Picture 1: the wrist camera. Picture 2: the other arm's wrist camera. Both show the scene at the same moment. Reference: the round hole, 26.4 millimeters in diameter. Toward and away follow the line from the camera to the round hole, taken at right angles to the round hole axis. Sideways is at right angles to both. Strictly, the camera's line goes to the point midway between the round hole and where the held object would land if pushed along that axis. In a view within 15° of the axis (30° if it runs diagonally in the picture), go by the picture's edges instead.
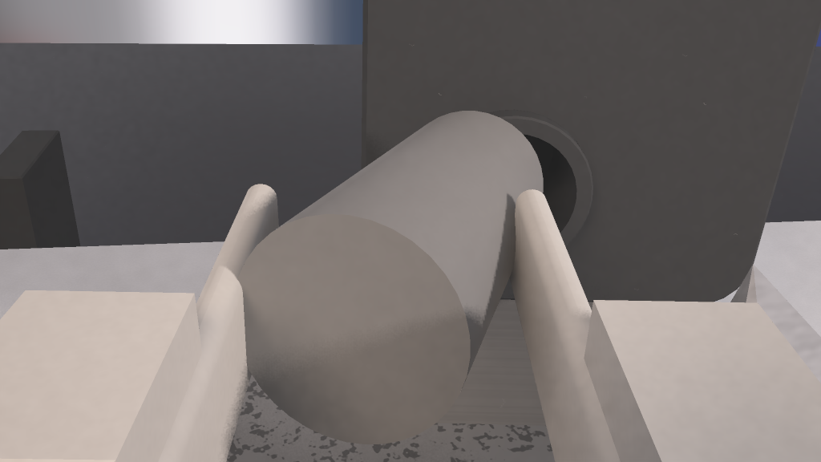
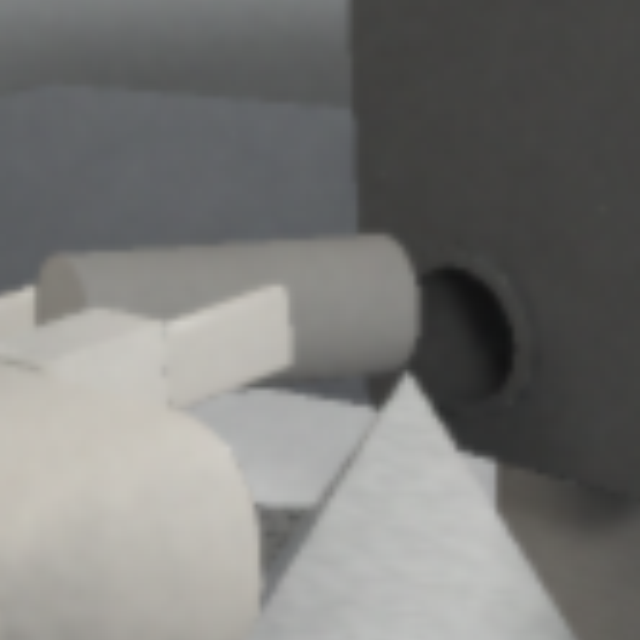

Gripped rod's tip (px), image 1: [470, 183]
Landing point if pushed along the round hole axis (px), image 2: [420, 288]
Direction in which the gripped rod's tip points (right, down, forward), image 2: [0.80, 0.00, 0.60]
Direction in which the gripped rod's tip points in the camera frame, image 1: [0.28, -0.31, 0.91]
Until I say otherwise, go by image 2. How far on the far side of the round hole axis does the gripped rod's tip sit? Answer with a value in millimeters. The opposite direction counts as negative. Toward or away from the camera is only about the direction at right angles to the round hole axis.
4.7
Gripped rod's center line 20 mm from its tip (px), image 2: [284, 312]
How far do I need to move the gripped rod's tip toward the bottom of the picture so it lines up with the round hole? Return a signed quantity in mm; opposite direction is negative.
10.8
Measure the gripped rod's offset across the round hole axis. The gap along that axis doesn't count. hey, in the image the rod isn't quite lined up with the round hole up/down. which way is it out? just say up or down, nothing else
up
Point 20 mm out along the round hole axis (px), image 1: [523, 246]
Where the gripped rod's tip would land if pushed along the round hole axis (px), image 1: [465, 160]
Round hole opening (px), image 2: [458, 334]
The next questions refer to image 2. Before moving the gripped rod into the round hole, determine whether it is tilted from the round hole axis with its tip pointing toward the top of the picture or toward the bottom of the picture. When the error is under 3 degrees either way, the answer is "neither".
Down
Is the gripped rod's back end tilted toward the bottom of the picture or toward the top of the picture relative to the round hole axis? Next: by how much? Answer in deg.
14 degrees up
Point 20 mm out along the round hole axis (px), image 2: [387, 365]
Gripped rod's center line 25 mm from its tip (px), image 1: [434, 226]
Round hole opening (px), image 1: [508, 198]
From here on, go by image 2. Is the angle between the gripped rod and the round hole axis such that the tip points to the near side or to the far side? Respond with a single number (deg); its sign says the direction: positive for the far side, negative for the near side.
-12
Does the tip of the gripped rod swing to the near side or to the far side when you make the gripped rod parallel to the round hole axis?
Far side
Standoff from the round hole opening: 11.1 mm
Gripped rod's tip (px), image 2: [381, 303]
